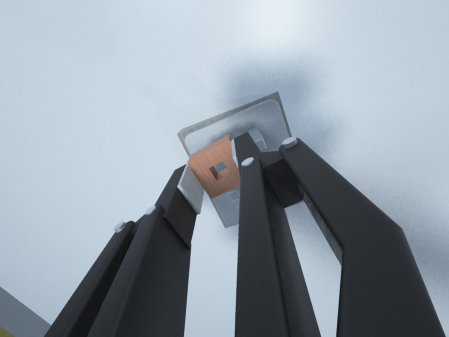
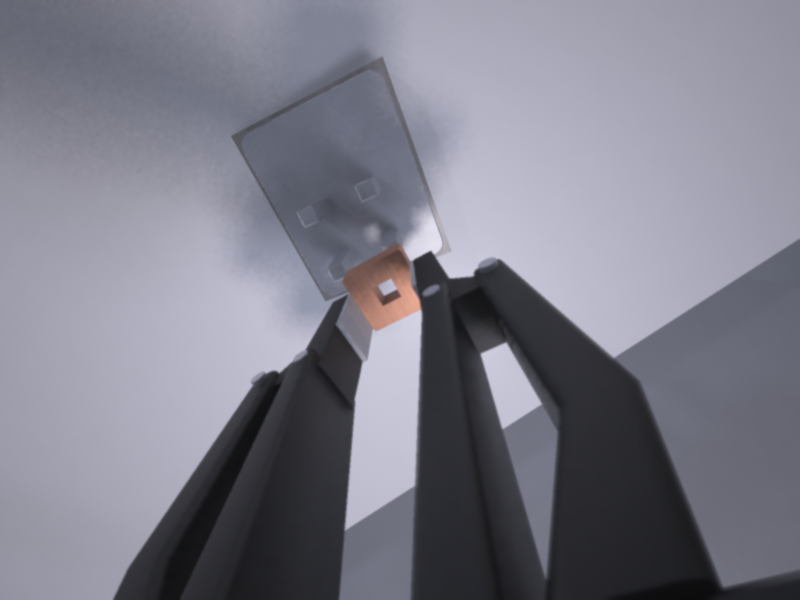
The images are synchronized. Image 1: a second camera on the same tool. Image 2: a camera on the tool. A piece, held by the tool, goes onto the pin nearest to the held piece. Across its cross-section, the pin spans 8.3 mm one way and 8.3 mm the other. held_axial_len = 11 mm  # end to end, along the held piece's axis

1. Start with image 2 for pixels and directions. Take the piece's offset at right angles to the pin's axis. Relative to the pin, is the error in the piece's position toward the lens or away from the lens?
Away from the lens

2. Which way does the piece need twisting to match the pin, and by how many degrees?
Clockwise, 6°
